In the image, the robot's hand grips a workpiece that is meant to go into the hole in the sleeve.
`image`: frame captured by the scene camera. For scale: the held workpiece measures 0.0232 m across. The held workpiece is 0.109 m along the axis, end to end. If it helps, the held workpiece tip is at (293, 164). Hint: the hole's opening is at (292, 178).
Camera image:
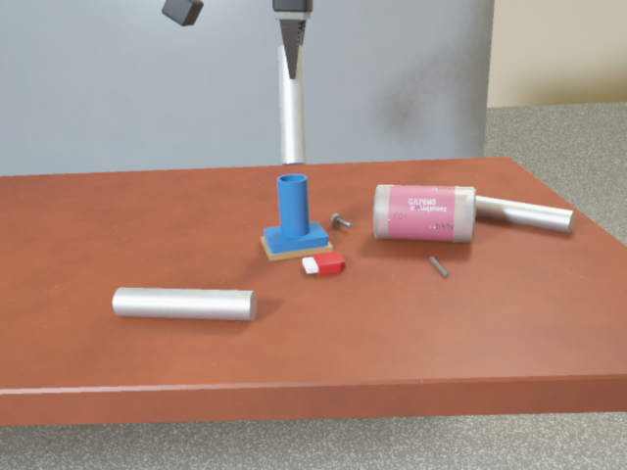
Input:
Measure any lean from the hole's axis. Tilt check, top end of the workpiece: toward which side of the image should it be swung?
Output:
Left
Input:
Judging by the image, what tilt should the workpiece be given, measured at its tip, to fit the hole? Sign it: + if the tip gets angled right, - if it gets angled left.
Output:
2°
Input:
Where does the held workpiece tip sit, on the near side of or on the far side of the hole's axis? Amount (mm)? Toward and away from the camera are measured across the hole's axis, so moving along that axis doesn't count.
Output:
Can't tell exactly from this view: somewhere between 15.0 mm to the near side and 1.0 mm to the far side. I'd look again from closer, or from another side.
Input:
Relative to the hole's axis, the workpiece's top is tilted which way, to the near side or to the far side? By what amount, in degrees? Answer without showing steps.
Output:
21 degrees to the far side
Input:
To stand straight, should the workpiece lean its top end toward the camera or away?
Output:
toward
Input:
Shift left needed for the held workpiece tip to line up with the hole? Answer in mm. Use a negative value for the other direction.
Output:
2.5
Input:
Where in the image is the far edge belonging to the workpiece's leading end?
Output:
(293, 165)
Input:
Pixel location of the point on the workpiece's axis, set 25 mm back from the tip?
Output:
(293, 137)
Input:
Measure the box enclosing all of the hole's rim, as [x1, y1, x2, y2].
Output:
[279, 174, 304, 181]
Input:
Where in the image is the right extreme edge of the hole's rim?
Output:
(304, 177)
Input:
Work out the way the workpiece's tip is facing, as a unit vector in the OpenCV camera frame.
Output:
[0.03, 1.00, 0.01]
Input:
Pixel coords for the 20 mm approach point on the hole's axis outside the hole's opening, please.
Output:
(290, 158)
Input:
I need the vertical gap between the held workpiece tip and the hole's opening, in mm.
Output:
16.5
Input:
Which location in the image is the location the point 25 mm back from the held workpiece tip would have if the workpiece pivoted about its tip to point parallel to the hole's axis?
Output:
(292, 137)
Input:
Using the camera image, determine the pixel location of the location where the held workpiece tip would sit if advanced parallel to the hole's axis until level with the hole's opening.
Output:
(294, 180)
